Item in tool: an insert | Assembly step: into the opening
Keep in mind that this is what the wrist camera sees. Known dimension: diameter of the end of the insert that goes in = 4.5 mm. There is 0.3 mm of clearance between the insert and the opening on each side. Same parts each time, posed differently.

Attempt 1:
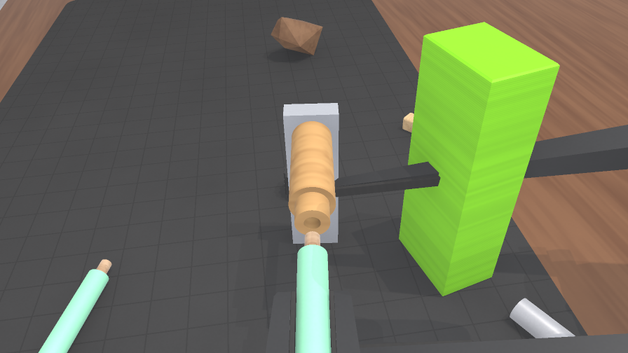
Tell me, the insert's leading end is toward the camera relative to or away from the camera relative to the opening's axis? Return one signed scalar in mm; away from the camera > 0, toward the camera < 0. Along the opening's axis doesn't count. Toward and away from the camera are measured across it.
0
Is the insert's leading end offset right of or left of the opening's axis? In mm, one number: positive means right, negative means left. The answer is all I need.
0
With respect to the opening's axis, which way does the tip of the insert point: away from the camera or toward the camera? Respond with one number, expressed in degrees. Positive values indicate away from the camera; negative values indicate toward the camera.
0

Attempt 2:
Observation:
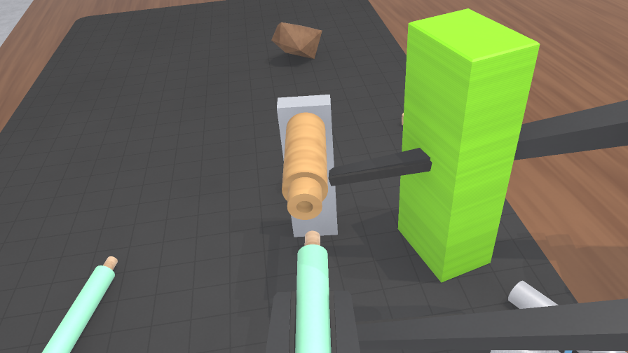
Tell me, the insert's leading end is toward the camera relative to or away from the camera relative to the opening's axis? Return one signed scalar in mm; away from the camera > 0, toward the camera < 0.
1
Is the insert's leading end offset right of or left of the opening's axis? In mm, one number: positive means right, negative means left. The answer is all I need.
2
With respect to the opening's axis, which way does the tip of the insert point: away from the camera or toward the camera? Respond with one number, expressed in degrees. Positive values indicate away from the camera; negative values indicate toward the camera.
-2

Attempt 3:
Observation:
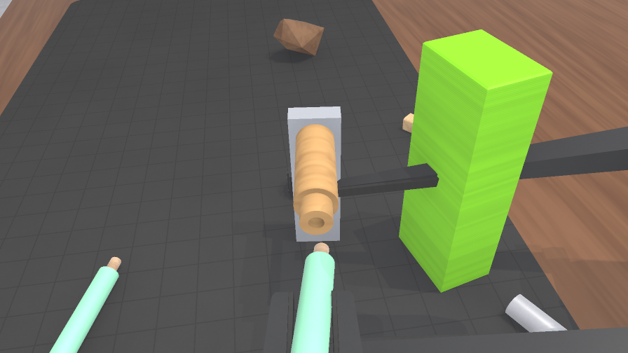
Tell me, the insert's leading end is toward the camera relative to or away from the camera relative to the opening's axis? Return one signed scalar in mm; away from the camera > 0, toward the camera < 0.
-1
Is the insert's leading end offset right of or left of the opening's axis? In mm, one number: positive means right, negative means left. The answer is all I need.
1
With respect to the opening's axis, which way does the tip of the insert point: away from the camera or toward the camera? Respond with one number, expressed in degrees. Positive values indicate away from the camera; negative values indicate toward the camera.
12

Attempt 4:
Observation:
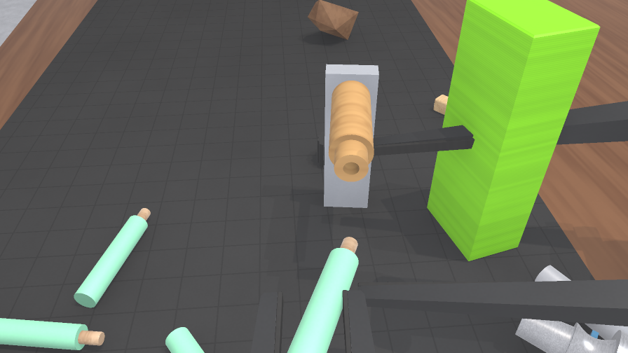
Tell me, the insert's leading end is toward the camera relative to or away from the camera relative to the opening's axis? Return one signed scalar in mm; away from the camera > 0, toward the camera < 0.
10
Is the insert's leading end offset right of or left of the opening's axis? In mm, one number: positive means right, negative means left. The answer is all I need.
0
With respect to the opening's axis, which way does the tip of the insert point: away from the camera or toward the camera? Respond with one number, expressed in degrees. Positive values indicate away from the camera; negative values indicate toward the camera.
4

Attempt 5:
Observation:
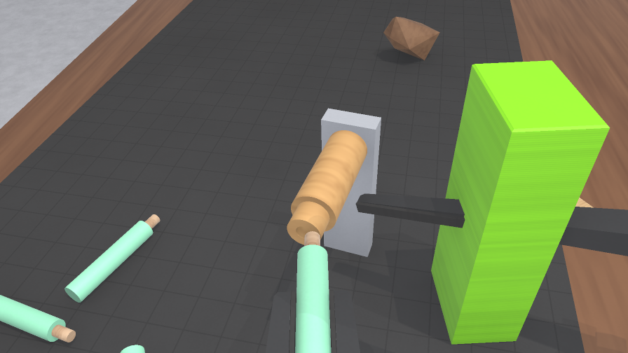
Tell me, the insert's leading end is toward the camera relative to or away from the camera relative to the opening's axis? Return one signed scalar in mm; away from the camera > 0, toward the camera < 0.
-3
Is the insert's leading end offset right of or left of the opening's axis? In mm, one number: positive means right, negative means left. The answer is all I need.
3
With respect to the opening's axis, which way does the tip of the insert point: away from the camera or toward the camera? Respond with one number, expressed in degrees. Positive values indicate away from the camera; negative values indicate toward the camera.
8

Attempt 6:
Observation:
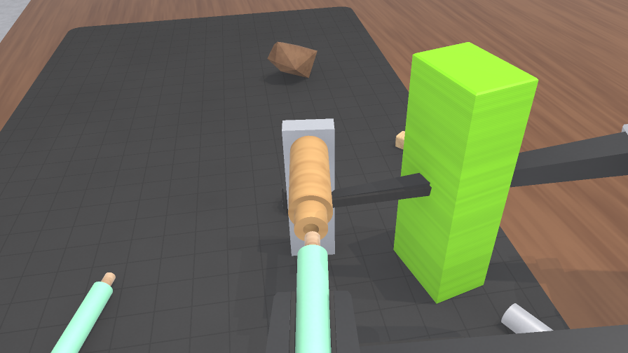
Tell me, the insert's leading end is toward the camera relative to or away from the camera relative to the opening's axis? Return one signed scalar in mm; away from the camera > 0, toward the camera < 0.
-7
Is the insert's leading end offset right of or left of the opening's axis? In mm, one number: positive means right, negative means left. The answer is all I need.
0
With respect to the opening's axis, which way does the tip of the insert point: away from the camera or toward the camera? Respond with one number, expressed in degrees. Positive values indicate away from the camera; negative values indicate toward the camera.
-3

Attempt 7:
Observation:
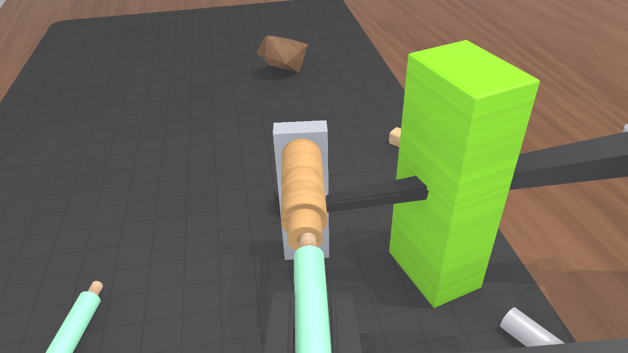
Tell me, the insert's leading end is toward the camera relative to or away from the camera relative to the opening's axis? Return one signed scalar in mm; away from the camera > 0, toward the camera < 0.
-5
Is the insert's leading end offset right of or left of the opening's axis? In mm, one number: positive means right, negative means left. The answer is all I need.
1
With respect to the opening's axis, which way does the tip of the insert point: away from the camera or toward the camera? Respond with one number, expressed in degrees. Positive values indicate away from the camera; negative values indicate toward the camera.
0

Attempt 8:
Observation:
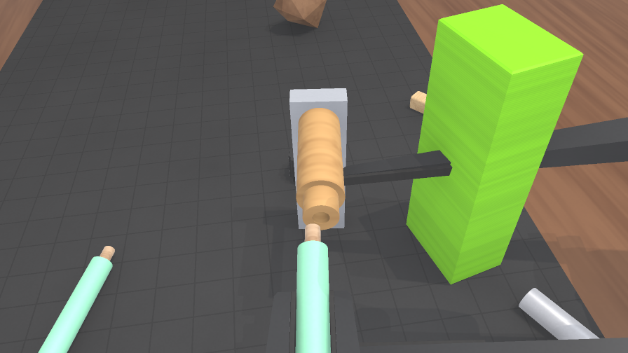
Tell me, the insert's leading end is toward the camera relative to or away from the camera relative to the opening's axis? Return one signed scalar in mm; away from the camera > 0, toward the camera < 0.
0
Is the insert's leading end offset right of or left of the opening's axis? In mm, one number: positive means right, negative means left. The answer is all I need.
-2
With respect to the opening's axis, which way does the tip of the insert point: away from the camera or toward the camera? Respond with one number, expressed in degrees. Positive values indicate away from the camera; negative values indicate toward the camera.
-6
